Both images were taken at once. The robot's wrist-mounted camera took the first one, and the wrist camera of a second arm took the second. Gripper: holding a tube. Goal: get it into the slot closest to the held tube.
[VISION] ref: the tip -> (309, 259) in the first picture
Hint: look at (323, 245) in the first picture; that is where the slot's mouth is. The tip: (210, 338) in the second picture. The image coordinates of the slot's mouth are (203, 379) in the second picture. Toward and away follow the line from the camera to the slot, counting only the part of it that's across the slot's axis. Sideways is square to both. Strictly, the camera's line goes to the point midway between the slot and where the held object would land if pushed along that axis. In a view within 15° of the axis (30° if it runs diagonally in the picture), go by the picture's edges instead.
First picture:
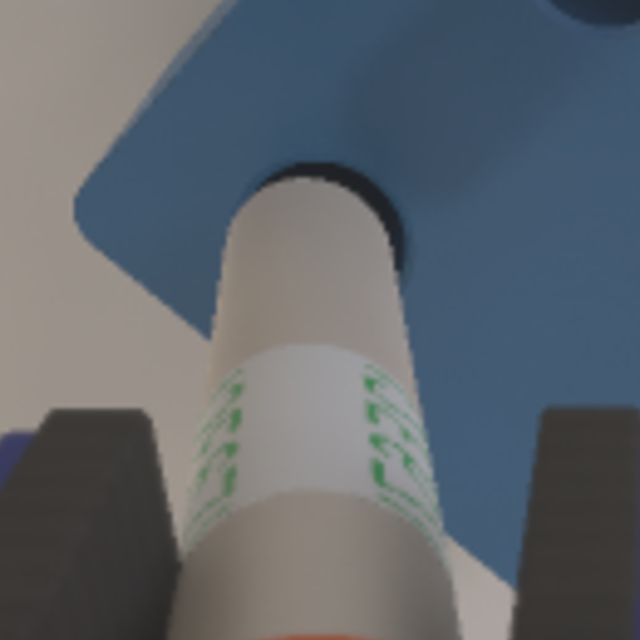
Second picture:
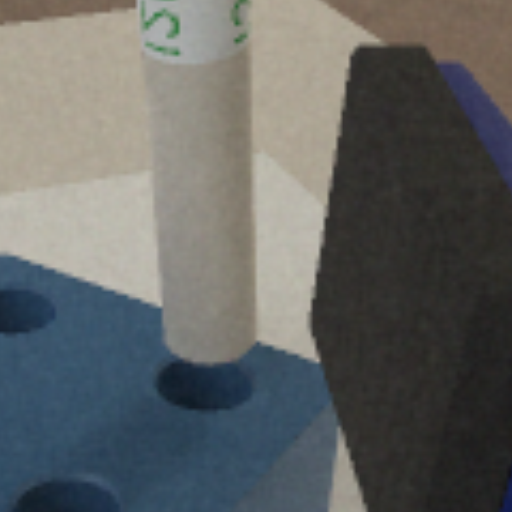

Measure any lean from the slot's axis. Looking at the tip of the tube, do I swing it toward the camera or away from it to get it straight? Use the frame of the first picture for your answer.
Toward
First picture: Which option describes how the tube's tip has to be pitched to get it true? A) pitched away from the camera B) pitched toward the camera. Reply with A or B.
B
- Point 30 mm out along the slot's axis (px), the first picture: (288, 357)
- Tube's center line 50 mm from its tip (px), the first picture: (313, 429)
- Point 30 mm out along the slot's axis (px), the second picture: (213, 226)
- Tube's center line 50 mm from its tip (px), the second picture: (196, 71)
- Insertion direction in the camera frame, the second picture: [0.01, 0.85, 0.52]
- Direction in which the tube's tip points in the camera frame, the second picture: [0.12, 0.79, 0.60]
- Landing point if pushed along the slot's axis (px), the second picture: (207, 385)
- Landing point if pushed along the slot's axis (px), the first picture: (320, 226)
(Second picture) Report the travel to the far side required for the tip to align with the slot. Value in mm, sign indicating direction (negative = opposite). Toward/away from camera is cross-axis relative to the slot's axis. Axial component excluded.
+1.8
